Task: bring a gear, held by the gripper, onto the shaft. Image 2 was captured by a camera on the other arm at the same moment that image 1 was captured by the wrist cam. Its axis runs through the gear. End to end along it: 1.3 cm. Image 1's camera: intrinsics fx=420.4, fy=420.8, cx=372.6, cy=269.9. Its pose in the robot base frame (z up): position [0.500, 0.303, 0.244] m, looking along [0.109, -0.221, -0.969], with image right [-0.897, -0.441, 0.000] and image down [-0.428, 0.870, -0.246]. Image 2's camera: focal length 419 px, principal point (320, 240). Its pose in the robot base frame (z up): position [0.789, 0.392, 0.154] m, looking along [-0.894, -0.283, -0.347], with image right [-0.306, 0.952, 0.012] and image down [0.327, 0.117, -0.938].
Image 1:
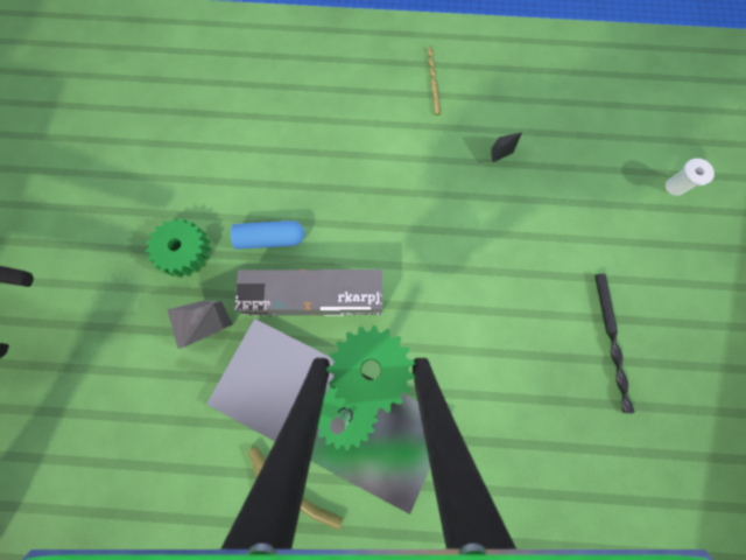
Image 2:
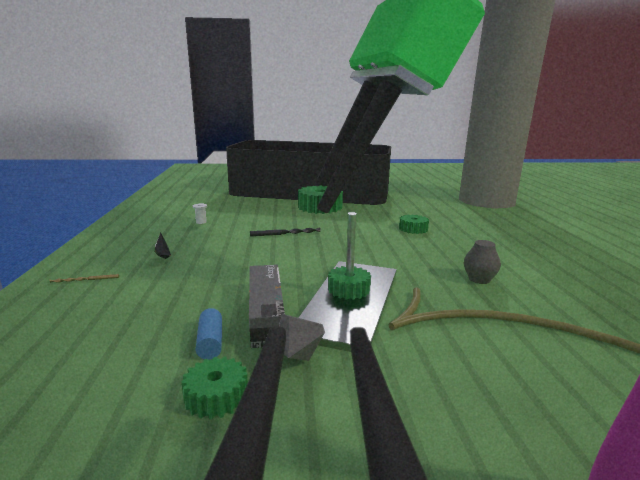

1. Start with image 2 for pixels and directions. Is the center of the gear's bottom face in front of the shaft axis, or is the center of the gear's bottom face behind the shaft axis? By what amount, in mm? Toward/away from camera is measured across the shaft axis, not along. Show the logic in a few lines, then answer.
Leading end at (320, 207), shaft at (352, 213)
Gap along the axis ≈ 1.3 mm
Pushed straight on, it lands at (320, 209)
Its miss has a component of 3.4 px away from the viewer
Scale that way ≈ 0.38 px/mm
Offset = 3.4 / 0.38 = 8.9 mm
=> 8.9 mm behind

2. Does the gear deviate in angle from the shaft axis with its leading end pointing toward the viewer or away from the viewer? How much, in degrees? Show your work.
If it were straight, the gear would be seen about 74° from end-on
It's seen about 74° from end-on
Its tail end leans 74 - 74 = 0°
=> 0°
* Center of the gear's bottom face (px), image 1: (371, 370)
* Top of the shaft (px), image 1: (337, 426)
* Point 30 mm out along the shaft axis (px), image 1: (329, 436)
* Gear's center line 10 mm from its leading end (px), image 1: (370, 369)
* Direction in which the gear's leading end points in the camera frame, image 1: [0.00, 0.25, 0.97]
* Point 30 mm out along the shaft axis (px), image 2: (353, 172)
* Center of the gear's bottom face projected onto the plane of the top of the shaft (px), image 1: (371, 370)

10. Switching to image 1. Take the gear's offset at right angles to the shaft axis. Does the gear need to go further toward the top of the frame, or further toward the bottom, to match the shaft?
Further toward the bottom

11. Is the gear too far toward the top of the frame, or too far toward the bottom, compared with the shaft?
Too far toward the top
